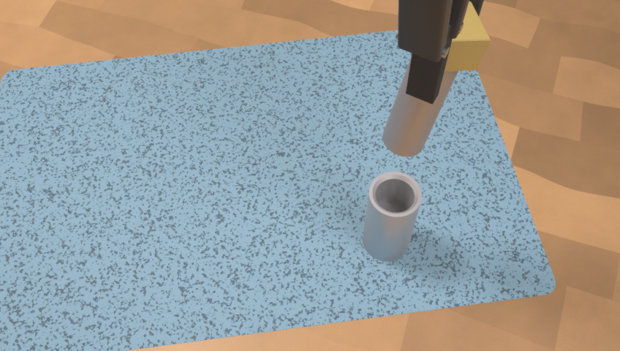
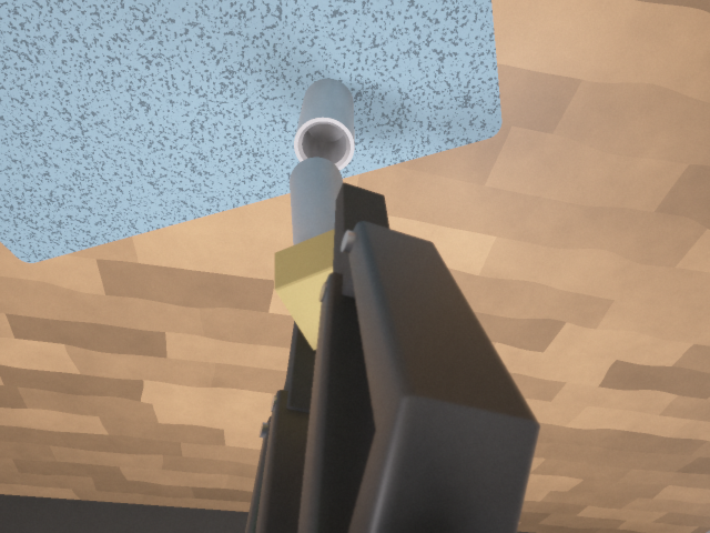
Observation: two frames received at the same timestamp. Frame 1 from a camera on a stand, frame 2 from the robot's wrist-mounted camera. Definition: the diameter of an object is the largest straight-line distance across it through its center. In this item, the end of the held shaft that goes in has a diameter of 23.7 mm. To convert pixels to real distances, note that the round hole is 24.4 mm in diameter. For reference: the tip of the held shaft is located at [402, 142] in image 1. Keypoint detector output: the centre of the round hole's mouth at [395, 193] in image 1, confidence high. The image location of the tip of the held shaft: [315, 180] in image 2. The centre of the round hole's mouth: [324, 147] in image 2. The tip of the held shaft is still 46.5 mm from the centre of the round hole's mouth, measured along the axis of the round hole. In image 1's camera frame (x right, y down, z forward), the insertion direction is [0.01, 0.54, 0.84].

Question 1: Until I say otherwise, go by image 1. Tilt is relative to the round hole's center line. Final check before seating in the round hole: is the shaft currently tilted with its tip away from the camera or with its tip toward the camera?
It is tilted with its tip 5° toward the camera.
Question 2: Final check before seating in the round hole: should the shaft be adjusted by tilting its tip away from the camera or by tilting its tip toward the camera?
It should be adjusted by tilting its tip 5° away from the camera.
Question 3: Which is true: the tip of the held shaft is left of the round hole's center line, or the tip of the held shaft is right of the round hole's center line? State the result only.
Left
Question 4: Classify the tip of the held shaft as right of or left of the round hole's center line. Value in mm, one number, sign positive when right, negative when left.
-2
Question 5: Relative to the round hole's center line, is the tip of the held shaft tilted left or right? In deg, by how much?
7° left
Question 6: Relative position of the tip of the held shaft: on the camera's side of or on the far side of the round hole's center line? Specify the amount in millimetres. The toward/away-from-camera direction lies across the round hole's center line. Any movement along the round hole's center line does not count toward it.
5 mm to the far side
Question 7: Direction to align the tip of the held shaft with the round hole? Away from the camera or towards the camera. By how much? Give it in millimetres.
5 mm towards
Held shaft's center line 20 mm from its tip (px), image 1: [411, 118]
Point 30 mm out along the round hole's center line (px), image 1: [400, 166]
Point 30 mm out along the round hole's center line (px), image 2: [321, 173]
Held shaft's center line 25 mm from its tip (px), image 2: [320, 206]
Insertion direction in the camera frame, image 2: [-0.01, -0.64, 0.76]
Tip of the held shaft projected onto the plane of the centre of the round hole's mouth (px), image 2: [320, 137]
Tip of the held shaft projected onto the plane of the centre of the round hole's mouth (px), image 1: [393, 185]
